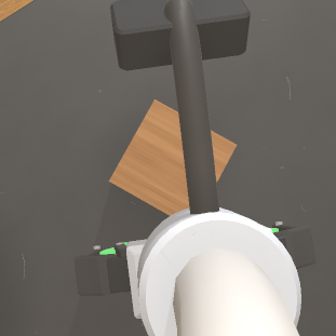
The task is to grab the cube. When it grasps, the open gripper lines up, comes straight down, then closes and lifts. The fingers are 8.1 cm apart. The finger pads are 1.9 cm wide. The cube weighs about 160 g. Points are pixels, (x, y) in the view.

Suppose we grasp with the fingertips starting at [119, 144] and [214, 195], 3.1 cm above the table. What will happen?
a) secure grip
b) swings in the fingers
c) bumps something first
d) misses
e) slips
a
